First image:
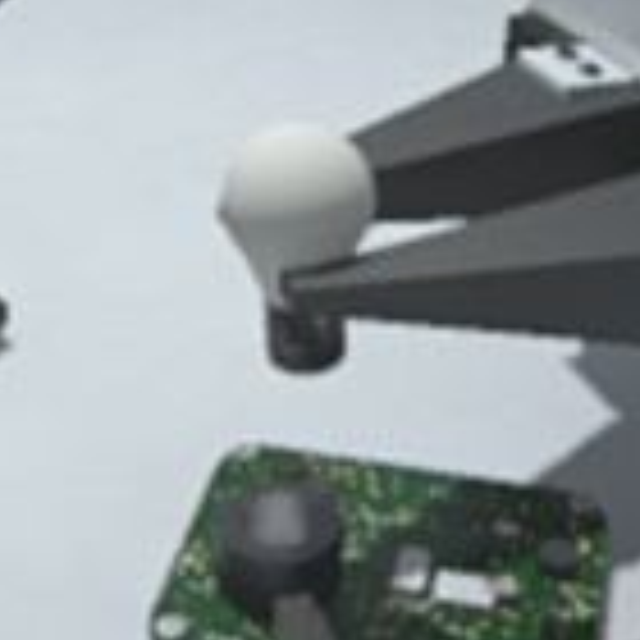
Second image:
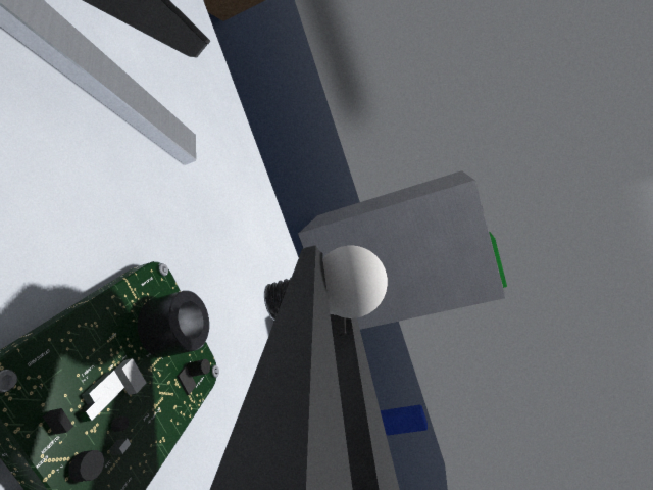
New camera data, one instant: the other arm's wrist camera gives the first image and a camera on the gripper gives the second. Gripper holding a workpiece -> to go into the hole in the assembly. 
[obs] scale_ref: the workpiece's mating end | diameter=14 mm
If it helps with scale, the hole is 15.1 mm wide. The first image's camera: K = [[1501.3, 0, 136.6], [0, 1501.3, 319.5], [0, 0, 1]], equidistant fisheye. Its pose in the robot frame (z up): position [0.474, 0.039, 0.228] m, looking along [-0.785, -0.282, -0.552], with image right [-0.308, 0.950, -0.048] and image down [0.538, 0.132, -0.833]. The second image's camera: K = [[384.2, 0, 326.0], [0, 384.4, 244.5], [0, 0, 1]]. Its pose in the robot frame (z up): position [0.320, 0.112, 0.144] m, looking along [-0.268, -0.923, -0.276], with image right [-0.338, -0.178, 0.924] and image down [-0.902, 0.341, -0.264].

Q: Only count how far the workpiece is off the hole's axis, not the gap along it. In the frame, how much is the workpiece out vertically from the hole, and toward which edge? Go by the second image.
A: 1 mm, toward the bottom edge

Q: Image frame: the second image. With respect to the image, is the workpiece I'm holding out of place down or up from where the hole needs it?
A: down

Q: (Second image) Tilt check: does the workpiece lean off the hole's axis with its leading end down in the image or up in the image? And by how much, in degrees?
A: Down, 0.7°

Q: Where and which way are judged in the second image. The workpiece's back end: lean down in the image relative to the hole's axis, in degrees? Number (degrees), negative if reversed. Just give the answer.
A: -0.7

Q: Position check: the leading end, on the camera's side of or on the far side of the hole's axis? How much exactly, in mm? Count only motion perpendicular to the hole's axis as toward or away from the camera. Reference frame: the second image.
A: Camera's side, 4 mm

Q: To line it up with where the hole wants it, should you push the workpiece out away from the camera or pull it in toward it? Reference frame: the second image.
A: Push out

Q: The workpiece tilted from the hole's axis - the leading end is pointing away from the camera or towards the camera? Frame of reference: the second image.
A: Towards

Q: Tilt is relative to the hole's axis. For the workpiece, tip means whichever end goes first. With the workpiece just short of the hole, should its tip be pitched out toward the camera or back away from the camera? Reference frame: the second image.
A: Back away from the camera

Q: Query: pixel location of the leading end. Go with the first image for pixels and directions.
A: [307, 355]

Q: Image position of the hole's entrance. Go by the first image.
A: [279, 518]

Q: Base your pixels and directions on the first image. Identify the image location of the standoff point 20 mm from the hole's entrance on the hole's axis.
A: [280, 432]

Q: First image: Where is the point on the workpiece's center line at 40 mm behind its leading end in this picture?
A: [293, 139]

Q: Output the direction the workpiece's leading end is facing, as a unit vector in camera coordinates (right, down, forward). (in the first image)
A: [0.11, 0.85, 0.52]

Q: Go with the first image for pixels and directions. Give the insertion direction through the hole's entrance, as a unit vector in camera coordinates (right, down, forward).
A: [0.05, 0.83, 0.55]

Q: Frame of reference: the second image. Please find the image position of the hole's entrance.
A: [191, 319]

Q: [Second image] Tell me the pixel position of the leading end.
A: [271, 302]

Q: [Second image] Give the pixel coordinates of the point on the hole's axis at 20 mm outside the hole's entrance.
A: [234, 308]

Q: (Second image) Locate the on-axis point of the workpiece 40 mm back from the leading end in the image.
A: [380, 273]

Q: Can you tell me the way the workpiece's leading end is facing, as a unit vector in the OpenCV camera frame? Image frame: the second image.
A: [-0.94, 0.27, 0.21]

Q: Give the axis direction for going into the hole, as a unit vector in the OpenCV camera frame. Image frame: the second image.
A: [-0.92, 0.26, 0.28]

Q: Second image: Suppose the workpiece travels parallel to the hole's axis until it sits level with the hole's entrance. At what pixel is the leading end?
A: [184, 324]

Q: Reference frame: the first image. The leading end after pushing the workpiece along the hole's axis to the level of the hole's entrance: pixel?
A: [303, 524]

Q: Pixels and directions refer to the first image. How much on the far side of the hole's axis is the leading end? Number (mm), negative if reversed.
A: -2
